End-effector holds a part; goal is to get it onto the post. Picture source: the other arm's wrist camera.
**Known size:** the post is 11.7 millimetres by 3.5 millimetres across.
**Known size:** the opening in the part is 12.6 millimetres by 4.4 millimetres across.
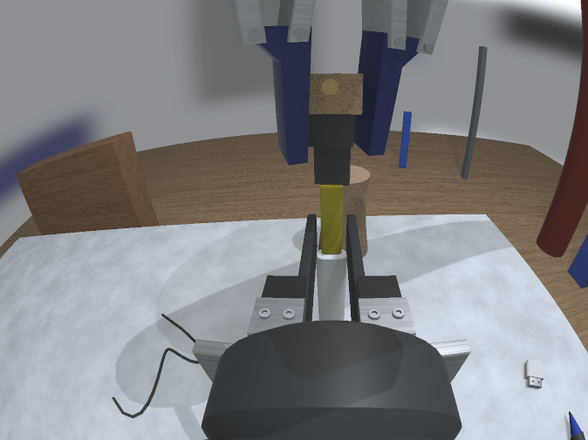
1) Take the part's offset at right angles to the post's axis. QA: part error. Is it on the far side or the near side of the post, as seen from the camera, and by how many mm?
Near side, 6 mm
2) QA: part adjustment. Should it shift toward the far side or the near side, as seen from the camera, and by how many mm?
Far side, 6 mm
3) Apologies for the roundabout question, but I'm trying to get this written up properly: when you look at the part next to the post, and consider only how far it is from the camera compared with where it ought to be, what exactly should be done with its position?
Move it farther from the camera
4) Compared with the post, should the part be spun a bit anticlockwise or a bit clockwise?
anticlockwise
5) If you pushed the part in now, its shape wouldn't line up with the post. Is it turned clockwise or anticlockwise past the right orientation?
It's turned clockwise past it.
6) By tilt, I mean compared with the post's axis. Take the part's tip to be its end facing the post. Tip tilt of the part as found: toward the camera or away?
As found, the tip is tilted 2° toward the camera.
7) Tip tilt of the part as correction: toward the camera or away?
As correction, the tip should be tilted 2° away from the camera.
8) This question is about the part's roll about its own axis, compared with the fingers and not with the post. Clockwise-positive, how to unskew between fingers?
-28°
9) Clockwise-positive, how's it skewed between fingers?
+28°
